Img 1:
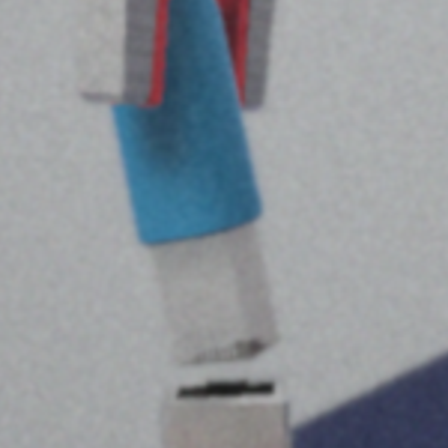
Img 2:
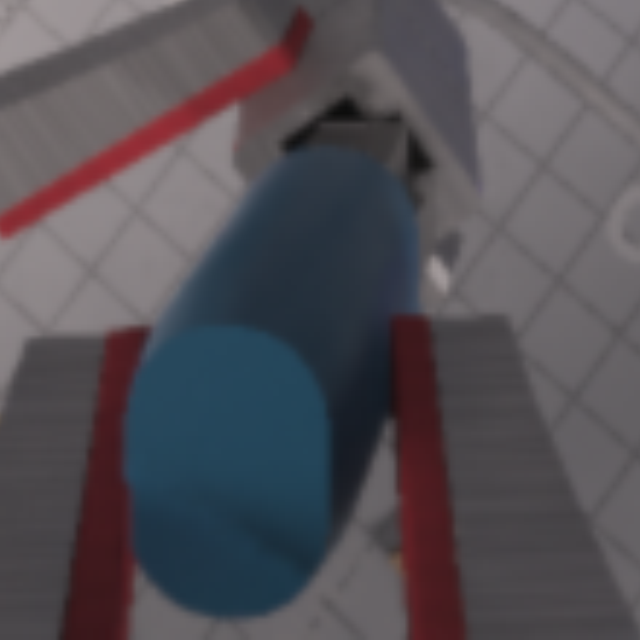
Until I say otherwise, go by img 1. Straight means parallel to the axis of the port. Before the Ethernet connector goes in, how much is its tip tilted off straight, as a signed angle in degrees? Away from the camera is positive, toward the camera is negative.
+2.4°

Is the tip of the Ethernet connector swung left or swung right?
It's swung right.

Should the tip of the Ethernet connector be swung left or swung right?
It should be swung left.
